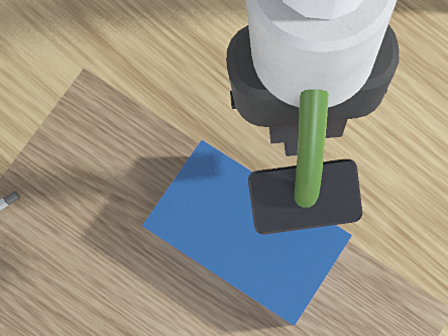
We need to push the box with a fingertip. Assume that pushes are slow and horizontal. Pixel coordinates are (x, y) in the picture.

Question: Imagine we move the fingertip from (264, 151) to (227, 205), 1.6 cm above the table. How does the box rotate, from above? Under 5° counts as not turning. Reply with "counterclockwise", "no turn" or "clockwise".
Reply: counterclockwise
